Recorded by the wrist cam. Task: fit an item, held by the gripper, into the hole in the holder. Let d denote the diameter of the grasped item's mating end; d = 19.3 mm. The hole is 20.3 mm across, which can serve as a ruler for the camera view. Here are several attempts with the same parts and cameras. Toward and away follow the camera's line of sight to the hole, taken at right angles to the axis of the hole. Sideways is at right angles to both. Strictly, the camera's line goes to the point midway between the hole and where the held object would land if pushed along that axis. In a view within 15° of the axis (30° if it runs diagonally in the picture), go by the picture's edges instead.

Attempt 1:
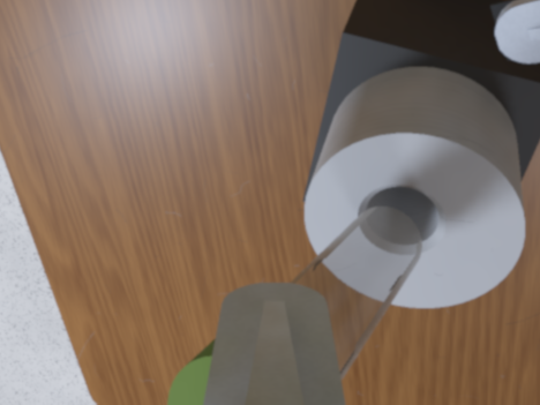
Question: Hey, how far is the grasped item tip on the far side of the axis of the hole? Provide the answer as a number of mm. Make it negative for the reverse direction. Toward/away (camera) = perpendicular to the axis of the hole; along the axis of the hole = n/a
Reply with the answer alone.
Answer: -1
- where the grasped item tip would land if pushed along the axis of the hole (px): [390, 216]

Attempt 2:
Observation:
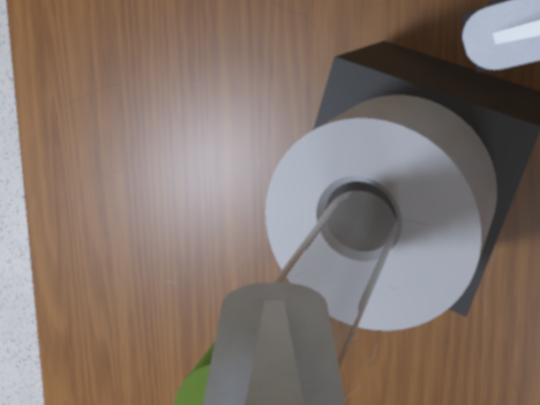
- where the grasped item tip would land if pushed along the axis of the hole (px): [364, 219]

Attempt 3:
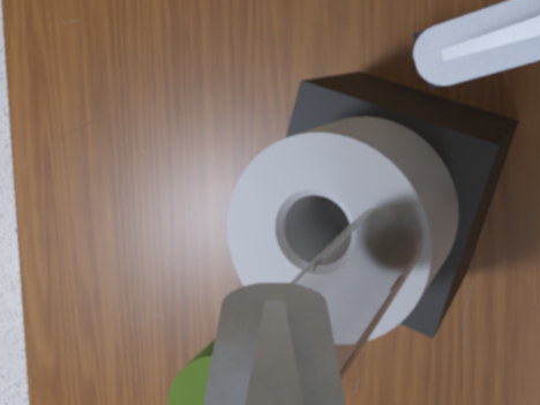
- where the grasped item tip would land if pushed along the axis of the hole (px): [388, 239]

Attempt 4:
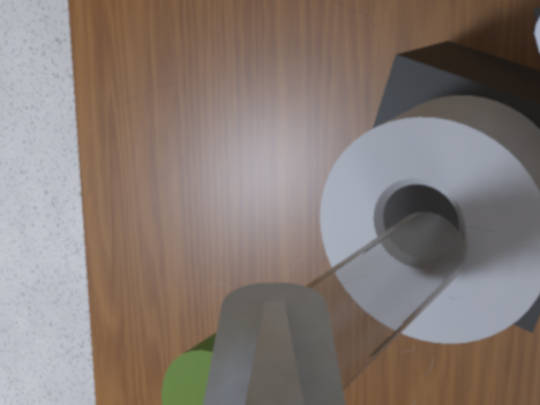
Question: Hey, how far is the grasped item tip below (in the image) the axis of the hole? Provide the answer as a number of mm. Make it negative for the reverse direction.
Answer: 5
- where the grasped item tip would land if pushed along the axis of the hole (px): [431, 246]

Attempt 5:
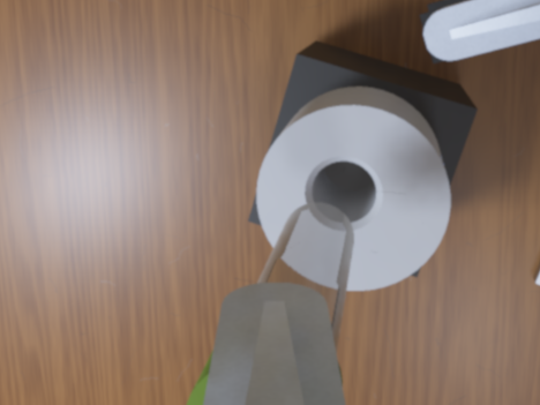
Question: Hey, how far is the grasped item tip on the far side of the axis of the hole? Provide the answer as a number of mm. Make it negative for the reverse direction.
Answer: 4
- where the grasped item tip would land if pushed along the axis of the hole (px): [328, 202]

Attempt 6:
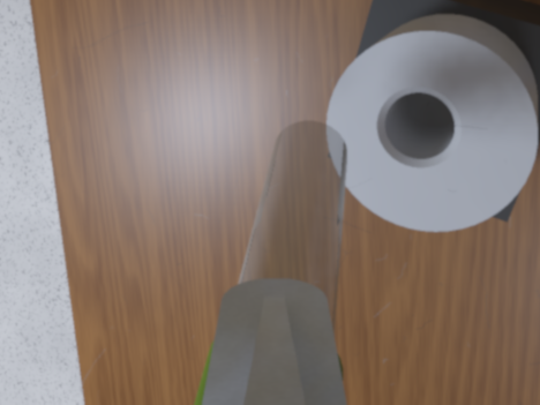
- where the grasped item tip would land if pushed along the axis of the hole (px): [340, 121]

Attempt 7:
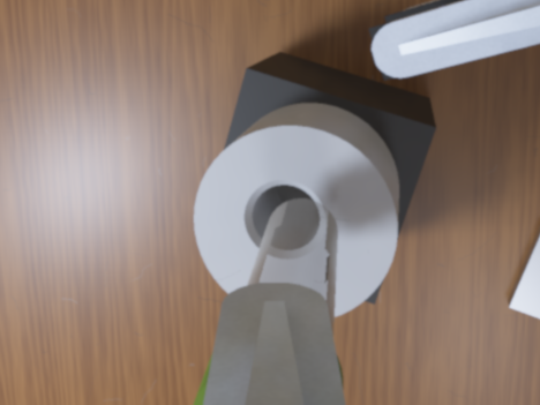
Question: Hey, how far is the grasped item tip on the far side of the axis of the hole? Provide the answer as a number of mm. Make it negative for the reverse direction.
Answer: -4
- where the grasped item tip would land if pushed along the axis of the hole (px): [308, 217]

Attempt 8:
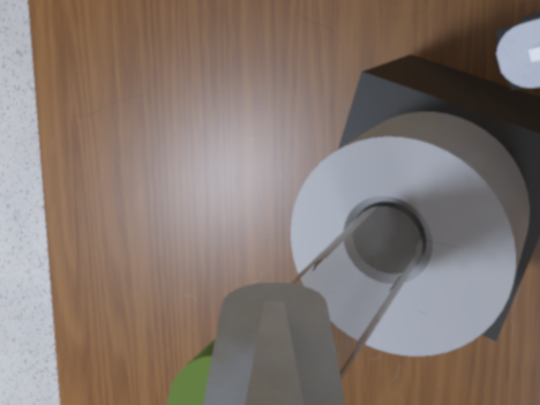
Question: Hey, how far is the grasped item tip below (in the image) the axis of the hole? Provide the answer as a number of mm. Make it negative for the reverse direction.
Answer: 0
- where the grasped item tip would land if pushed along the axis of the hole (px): [386, 240]
